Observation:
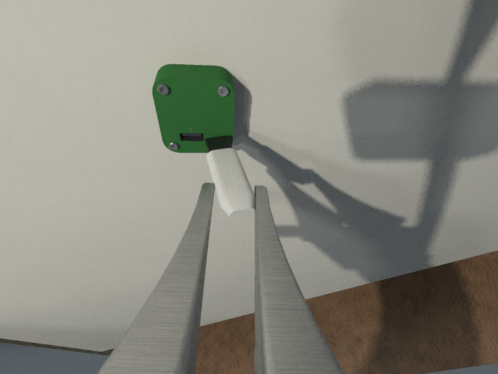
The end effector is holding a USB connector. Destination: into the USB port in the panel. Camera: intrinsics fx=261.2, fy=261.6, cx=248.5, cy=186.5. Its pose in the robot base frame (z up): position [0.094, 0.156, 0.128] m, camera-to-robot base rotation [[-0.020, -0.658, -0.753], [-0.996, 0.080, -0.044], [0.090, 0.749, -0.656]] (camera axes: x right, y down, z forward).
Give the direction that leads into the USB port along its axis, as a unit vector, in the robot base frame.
[0.00, 0.00, -1.00]
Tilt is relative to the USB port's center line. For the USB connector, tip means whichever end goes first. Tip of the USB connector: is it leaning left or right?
Left.
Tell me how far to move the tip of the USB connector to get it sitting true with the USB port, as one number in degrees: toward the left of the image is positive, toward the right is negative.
-12°
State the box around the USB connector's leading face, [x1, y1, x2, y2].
[205, 135, 227, 144]
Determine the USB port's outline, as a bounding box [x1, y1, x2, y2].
[179, 133, 204, 141]
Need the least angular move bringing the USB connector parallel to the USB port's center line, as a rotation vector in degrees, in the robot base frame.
[-12, 1, 0]
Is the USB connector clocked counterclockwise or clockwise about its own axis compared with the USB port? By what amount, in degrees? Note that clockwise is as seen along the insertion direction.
0 deg
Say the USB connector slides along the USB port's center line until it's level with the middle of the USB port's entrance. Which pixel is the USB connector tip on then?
(216, 135)
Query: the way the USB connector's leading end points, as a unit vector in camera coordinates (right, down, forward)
[-0.29, -0.73, 0.62]
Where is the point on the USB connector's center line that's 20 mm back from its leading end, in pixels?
(225, 165)
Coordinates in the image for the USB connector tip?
(216, 139)
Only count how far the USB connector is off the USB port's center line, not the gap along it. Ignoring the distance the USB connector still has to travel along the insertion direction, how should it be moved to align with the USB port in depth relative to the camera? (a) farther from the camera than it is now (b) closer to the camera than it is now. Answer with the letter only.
a
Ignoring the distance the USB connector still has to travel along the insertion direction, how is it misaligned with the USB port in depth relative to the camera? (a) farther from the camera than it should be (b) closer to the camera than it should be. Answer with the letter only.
b
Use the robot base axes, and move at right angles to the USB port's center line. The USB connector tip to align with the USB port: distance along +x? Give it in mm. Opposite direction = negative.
0
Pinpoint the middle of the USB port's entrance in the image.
(191, 137)
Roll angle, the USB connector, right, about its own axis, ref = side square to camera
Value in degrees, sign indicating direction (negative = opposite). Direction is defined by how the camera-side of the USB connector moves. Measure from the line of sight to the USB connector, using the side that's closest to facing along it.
14
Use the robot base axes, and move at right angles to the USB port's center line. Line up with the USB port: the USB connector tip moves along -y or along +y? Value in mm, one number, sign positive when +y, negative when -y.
13
